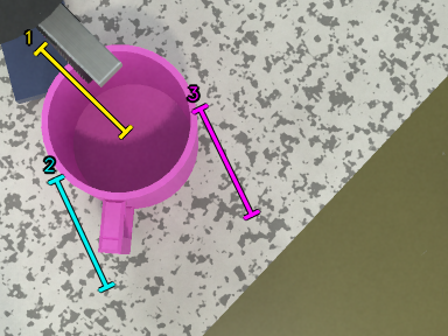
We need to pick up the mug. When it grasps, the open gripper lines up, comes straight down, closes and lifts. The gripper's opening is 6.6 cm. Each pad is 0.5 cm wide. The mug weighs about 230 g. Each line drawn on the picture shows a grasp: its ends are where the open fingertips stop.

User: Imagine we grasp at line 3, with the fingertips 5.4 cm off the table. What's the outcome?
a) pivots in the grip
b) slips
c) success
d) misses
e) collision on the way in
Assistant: e
